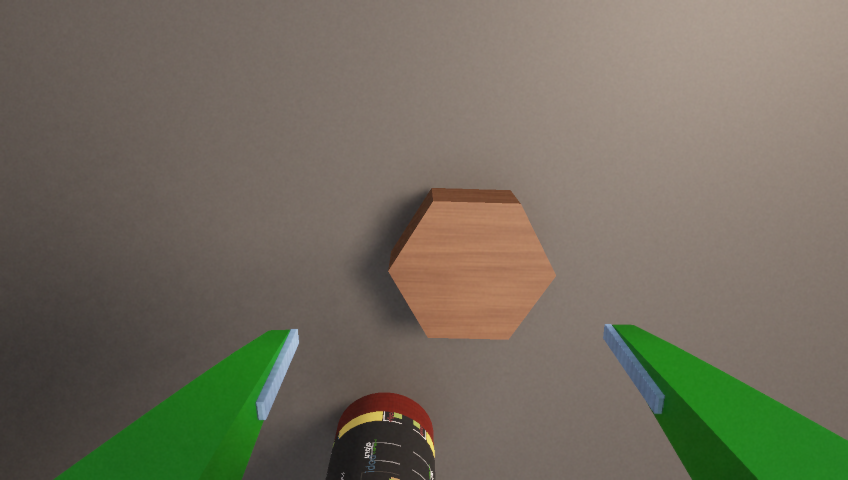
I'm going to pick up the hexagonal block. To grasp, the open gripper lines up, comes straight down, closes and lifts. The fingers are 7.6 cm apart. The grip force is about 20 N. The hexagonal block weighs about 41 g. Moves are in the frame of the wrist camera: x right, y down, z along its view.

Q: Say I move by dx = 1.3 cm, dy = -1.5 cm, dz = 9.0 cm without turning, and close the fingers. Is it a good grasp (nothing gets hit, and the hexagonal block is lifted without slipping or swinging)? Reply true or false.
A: true

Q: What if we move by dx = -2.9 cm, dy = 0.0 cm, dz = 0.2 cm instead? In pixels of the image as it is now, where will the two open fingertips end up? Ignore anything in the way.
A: (183, 334) and (485, 329)

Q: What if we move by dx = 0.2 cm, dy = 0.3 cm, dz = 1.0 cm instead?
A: (314, 339) and (598, 335)
